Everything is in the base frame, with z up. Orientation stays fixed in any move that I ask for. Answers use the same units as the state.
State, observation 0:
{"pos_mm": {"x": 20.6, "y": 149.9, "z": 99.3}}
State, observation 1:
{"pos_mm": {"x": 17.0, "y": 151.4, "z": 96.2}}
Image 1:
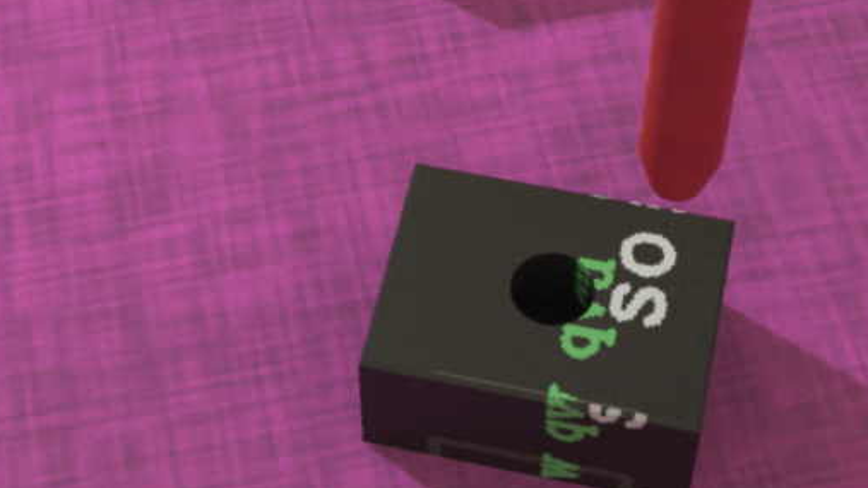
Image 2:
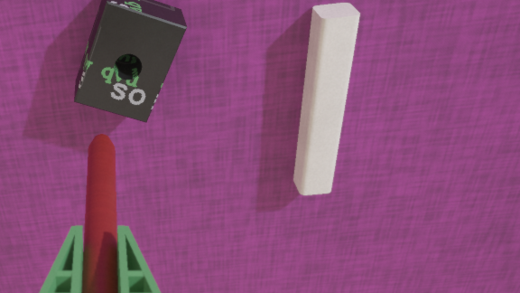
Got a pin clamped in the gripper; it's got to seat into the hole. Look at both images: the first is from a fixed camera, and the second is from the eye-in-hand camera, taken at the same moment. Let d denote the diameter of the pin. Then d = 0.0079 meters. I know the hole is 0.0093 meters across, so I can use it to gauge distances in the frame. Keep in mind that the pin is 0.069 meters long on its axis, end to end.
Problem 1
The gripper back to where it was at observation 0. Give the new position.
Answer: {"x": 20.6, "y": 149.9, "z": 99.3}

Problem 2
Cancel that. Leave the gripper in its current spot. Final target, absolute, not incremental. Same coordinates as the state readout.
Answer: {"x": 17.0, "y": 151.4, "z": 96.2}
